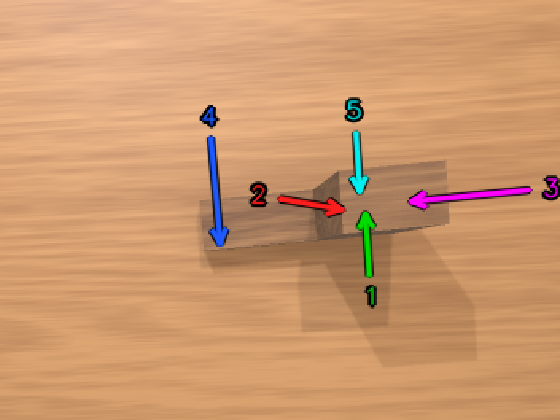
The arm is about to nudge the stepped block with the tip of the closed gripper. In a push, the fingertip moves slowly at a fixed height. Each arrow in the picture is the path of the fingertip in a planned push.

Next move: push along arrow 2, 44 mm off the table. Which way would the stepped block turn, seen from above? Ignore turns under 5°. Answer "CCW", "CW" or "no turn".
no turn
